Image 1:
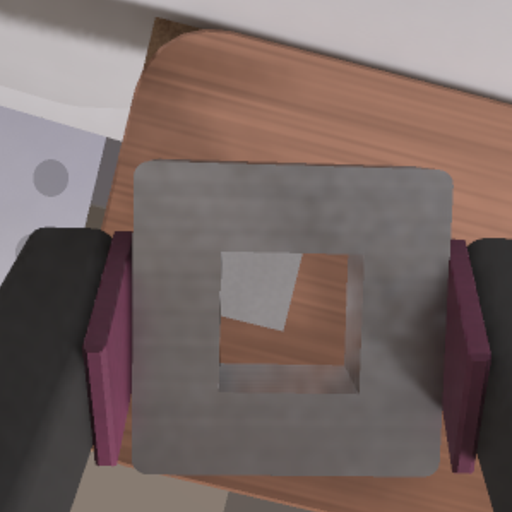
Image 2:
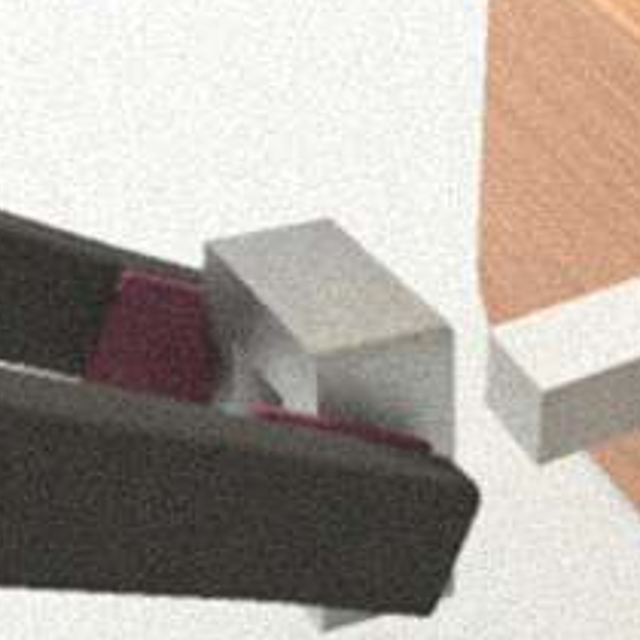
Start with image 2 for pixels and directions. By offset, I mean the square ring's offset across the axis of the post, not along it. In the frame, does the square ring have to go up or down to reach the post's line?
It has to go down in the frame.
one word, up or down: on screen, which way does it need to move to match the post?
down
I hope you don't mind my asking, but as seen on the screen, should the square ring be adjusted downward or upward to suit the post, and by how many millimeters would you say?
Downward, 4 mm
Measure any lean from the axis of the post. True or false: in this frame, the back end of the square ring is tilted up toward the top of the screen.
True
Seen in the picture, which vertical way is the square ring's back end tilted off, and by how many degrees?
Up, 6°
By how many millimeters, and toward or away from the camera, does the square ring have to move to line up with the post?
2 mm toward the camera.
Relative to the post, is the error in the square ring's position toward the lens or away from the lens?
Away from the lens
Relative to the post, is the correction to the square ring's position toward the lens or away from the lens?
Toward the lens
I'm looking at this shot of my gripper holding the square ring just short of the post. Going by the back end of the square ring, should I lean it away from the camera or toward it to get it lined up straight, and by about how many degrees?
Away from the camera, 2°
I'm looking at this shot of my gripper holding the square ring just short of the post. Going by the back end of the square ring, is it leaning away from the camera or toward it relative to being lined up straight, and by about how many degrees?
Toward the camera, 2°
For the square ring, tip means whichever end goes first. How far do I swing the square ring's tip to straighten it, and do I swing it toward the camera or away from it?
2°, toward the camera
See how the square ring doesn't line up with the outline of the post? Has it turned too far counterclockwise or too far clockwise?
counterclockwise
